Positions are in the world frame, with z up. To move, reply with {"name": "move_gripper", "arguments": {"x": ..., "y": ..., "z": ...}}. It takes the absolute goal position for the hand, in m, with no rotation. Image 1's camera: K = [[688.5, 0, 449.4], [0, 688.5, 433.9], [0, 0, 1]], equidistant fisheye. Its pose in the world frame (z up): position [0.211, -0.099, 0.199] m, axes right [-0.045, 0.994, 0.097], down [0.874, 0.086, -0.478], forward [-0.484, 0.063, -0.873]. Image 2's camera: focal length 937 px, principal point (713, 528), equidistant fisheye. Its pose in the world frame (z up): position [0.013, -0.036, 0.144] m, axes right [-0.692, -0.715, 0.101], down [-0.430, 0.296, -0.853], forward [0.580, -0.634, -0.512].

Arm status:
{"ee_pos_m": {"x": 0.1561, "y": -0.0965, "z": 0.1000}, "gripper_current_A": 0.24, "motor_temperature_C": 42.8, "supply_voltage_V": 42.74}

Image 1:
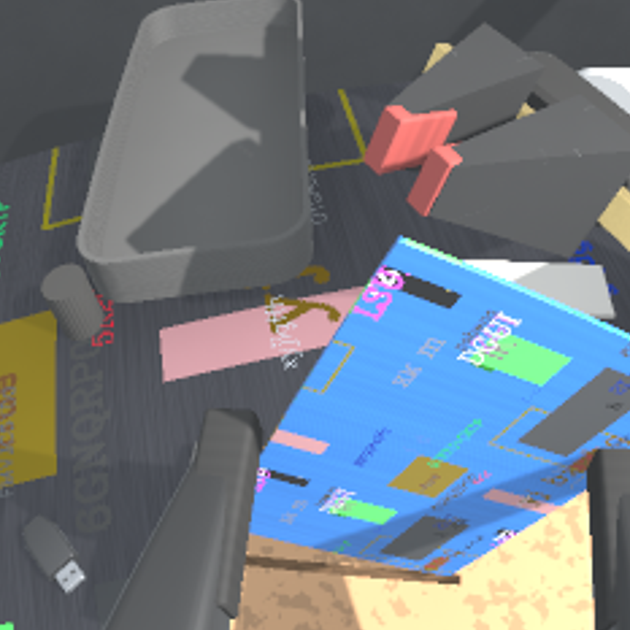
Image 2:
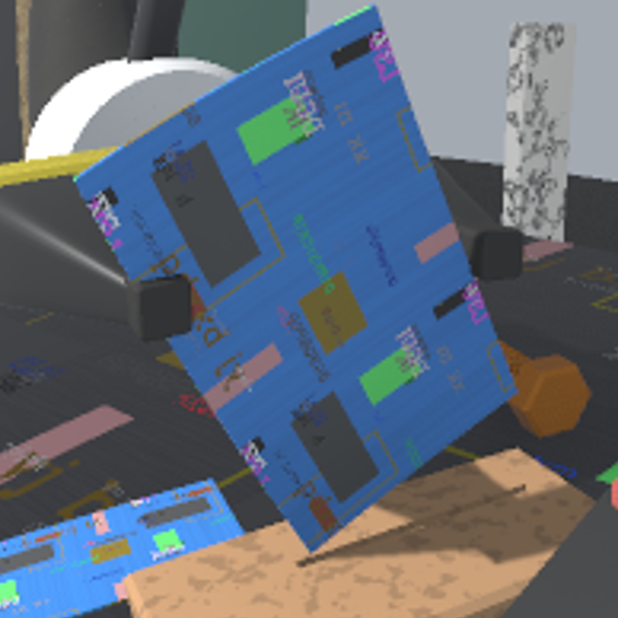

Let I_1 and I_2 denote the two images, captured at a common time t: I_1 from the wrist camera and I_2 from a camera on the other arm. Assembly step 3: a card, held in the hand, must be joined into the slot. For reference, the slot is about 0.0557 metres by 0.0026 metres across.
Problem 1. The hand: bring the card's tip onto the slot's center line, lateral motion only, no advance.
{"name": "move_gripper", "arguments": {"x": 0.1562, "y": -0.0965, "z": 0.1000}}
